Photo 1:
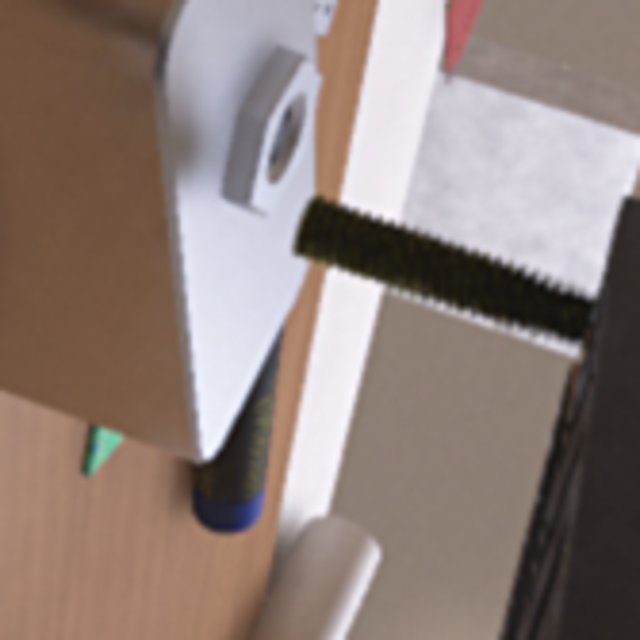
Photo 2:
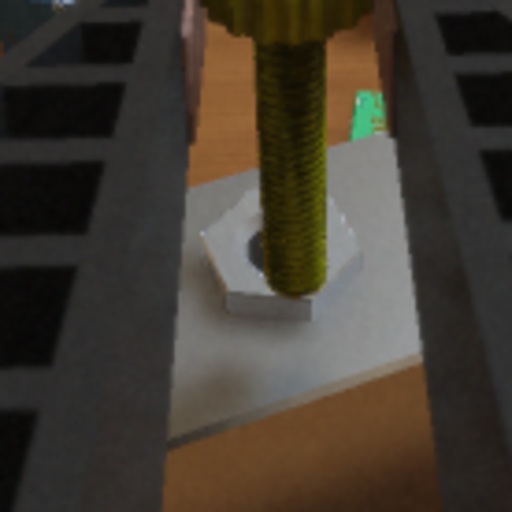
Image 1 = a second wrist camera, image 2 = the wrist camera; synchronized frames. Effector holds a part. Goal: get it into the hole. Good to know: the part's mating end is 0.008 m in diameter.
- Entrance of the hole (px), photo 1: (287, 138)
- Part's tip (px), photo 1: (304, 224)
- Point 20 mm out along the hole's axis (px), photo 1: (441, 190)
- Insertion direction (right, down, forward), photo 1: [-0.94, -0.31, 0.12]
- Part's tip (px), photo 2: (295, 275)
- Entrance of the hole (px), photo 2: (280, 241)
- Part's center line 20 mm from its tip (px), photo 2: (292, 153)
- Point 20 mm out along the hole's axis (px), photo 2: (276, 128)
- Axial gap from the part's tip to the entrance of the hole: 7.7 mm
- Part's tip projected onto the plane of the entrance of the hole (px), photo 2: (296, 317)
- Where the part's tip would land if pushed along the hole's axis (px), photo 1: (242, 203)
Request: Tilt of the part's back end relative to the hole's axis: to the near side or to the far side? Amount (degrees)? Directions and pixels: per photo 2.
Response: 0°
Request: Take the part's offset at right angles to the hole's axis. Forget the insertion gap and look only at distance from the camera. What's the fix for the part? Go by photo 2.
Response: Move it away from the camera.
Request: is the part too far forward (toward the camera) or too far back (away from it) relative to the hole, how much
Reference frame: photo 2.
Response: too far forward, 12.9 mm
